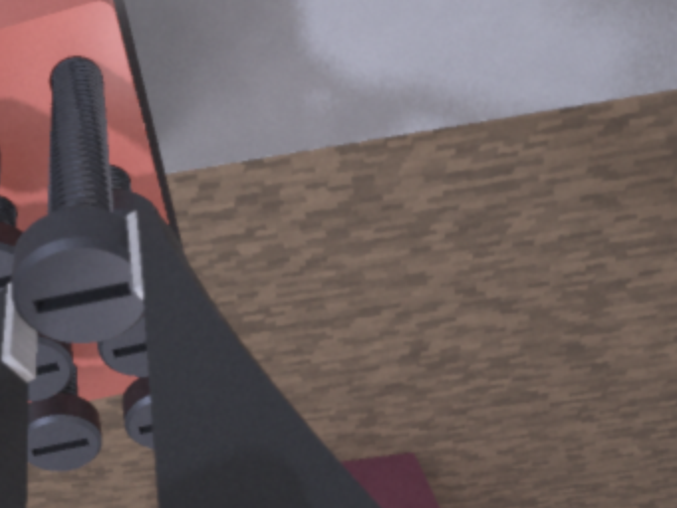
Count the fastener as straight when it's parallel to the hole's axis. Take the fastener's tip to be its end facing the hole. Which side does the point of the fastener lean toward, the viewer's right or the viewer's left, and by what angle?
The viewer's right, 3°

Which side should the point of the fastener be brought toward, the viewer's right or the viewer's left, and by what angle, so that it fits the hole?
The viewer's left, 3°

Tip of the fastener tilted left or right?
Right

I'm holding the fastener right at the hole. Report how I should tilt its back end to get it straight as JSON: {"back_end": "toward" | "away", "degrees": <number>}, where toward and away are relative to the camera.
{"back_end": "toward", "degrees": 2}
